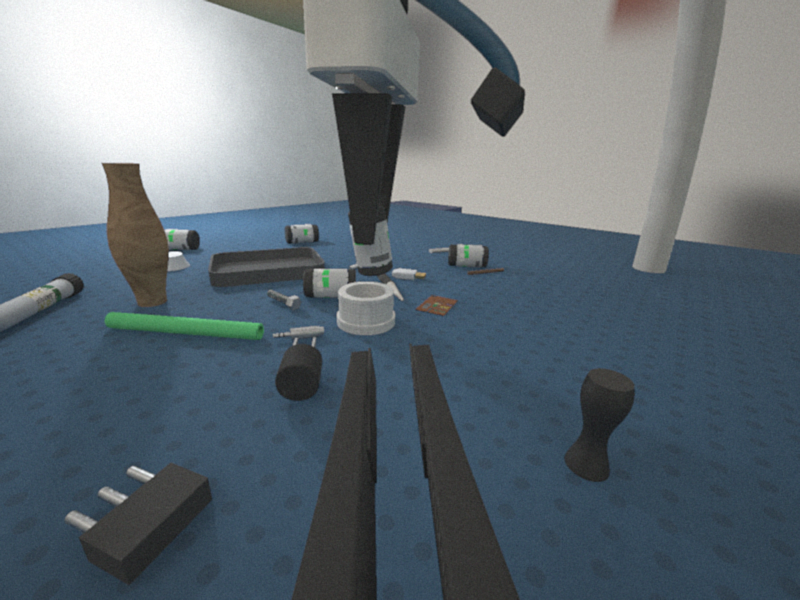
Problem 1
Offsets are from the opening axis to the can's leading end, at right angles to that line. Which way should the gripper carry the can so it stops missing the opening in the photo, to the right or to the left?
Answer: It should carry it to the left.
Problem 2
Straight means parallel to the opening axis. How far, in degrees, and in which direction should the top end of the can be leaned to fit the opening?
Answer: 9° to the right
